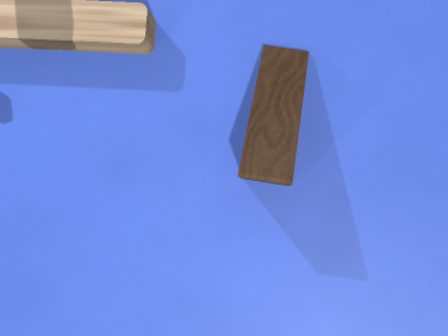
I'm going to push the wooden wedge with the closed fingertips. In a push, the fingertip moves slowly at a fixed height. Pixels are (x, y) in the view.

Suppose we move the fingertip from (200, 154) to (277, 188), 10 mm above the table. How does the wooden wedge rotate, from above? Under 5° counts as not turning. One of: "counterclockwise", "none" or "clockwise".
counterclockwise
